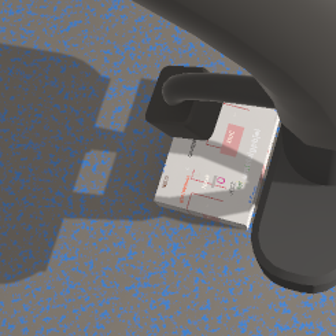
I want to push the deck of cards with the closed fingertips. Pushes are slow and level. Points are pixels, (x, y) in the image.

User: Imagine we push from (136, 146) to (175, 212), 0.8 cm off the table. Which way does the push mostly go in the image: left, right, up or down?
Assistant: down

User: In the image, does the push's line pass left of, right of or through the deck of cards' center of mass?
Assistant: Left of it

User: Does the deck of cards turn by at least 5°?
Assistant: Yes
